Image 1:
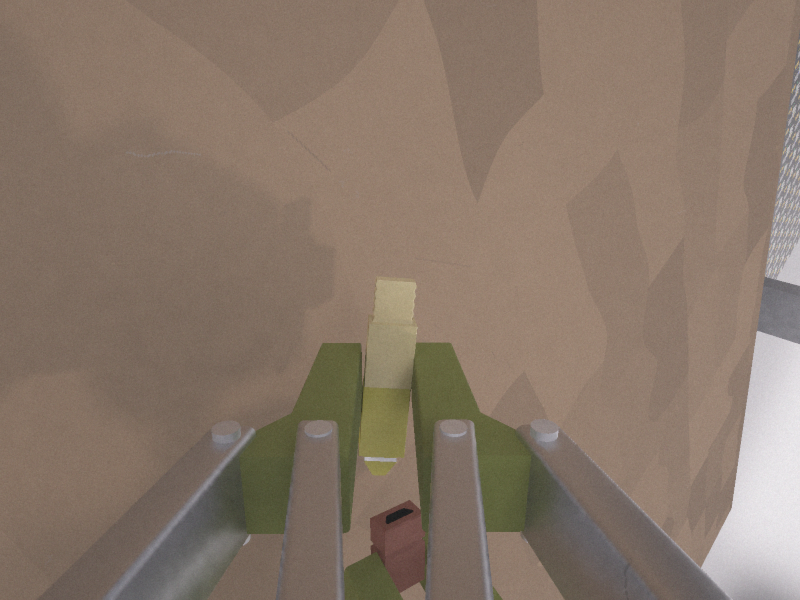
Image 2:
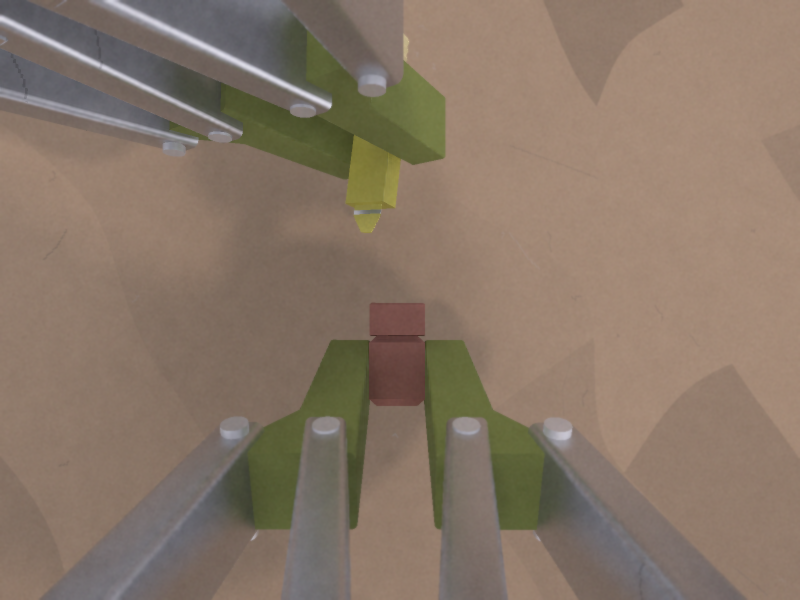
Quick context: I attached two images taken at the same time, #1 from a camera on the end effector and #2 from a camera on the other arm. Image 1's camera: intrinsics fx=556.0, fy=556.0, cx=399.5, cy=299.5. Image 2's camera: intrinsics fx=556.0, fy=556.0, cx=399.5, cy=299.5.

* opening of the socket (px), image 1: (397, 514)
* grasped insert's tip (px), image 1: (378, 474)
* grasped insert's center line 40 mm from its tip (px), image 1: (392, 318)
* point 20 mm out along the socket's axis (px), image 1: (397, 449)
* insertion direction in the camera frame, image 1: [0.00, 0.95, 0.31]
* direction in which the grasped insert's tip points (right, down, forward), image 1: [-0.09, 0.96, 0.25]
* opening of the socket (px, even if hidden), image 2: (397, 304)
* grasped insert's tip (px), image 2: (367, 232)
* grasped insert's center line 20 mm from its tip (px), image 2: (376, 151)
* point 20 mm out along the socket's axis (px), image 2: (397, 222)
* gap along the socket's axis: 17 mm
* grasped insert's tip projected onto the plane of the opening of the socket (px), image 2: (366, 303)
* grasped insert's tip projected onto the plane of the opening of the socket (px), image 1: (379, 531)
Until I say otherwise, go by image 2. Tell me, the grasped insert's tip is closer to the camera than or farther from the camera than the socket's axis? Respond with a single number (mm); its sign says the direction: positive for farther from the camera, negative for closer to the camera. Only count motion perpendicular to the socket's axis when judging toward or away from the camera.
-2
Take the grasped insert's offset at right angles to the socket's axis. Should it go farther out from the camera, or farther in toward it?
Farther out from the camera, 2 mm.
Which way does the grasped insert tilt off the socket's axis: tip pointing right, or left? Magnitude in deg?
left, 6.2°
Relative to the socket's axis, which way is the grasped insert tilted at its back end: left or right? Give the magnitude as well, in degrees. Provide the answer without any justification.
right, 6.2°
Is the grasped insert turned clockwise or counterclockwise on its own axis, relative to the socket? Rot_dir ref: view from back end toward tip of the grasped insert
clockwise
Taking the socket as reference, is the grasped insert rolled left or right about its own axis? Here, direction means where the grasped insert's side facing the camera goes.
left
